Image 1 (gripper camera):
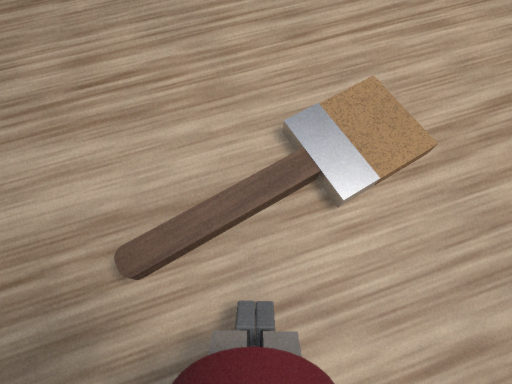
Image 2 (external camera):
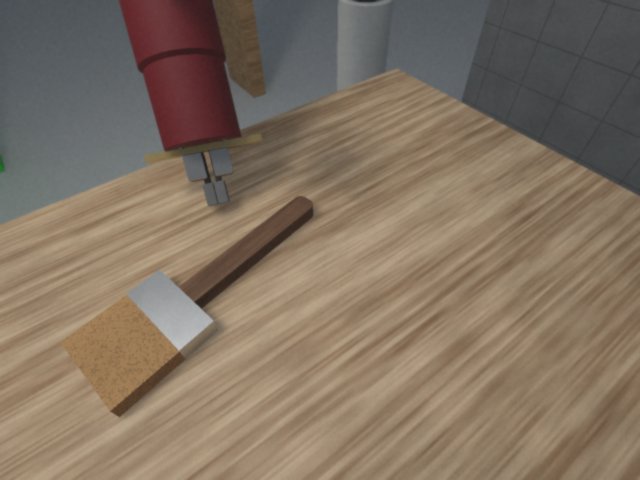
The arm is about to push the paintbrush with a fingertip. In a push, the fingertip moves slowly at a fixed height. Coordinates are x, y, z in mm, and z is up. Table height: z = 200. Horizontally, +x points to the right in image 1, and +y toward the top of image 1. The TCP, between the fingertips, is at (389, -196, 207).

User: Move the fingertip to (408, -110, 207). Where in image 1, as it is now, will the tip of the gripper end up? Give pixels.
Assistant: (287, 162)

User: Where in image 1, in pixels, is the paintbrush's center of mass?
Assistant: (310, 163)

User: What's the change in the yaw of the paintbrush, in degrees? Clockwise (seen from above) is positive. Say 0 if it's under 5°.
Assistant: 18

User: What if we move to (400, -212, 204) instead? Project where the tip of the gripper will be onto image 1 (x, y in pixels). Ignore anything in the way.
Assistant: (277, 351)

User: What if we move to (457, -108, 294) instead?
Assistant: (453, 40)
